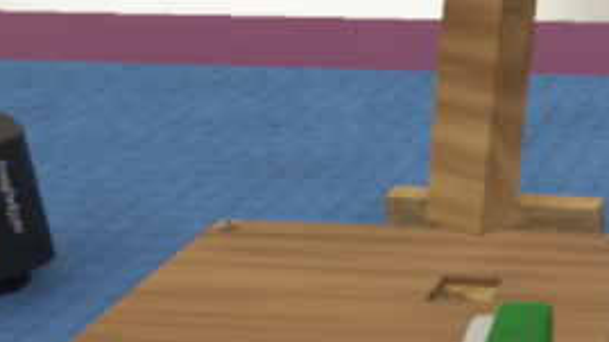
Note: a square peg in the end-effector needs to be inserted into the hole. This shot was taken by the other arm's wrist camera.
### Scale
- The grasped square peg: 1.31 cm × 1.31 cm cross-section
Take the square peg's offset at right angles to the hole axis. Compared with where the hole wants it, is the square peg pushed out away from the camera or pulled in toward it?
Pulled in
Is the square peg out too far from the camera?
No
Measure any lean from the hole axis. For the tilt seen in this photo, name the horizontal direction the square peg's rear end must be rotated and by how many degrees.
Left, 9°
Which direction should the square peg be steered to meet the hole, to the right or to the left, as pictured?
It should be steered to the left.
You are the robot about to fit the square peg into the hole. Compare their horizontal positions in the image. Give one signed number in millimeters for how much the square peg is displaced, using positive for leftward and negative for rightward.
-2 mm
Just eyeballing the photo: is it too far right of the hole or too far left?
It's too far right.
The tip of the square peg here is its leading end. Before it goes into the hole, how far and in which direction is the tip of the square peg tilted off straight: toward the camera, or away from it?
5° toward the camera
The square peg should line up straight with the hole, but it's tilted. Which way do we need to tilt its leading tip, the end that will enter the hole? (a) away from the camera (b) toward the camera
a
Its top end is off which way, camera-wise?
Away from the camera.
